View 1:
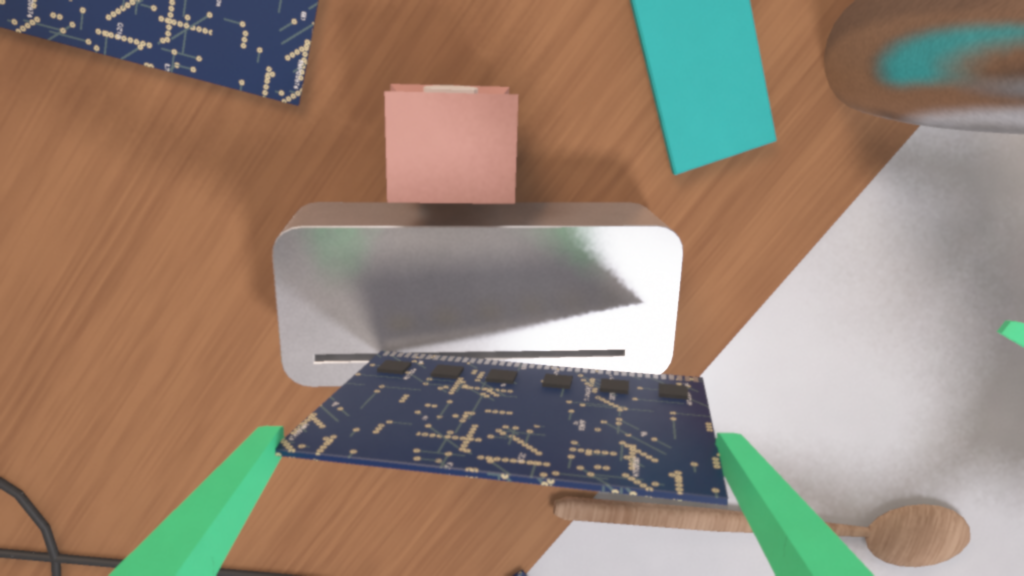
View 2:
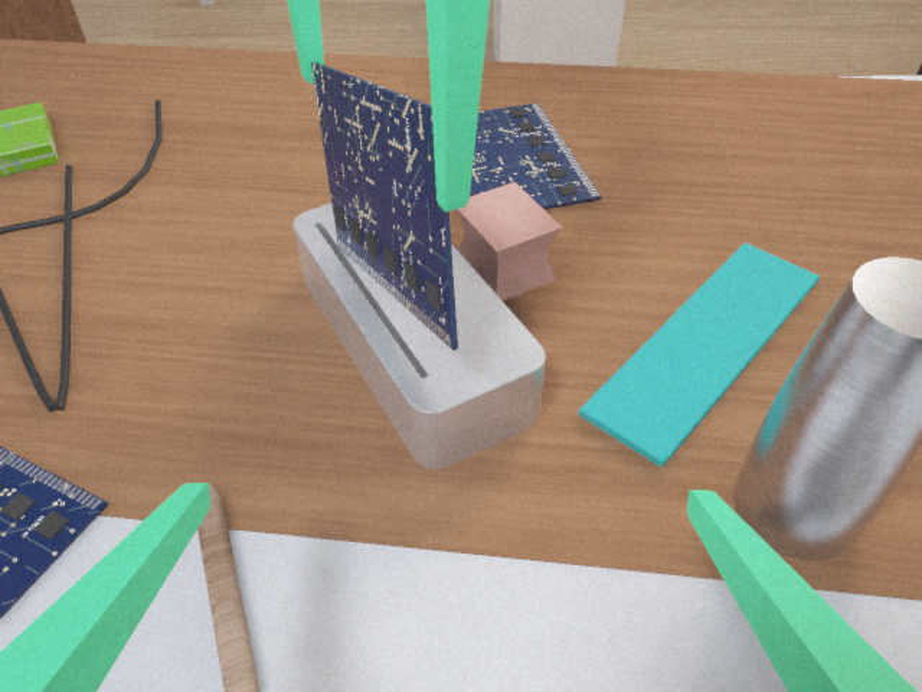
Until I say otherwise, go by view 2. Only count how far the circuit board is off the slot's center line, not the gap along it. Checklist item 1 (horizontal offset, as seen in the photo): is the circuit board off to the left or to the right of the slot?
Right

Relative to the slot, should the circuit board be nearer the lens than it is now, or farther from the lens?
Farther

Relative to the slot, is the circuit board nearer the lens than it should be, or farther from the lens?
Nearer

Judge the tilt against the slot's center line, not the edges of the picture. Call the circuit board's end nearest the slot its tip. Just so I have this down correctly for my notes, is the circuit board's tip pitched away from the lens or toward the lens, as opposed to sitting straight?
Toward
